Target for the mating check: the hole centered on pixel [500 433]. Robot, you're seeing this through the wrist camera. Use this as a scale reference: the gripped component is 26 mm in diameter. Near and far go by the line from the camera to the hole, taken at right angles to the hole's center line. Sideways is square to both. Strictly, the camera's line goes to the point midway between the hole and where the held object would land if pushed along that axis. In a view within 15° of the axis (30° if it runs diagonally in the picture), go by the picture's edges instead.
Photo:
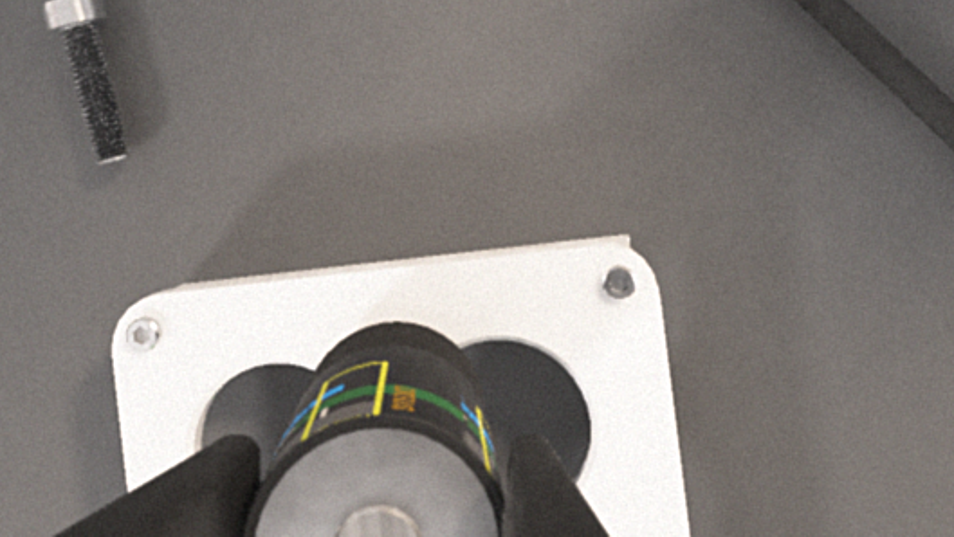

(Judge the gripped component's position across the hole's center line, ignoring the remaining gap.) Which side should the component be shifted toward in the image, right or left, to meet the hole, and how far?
Right, 15.2 mm

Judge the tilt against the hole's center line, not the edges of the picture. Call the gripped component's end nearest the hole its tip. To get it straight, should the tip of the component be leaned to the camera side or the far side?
Lean it 8° to the camera side.

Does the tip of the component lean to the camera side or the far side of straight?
It leans to the far side, by 8°.

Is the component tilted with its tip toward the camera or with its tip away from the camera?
It's tilted 8° with its tip away from the camera.

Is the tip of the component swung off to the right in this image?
No.

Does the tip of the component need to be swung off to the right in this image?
Yes.
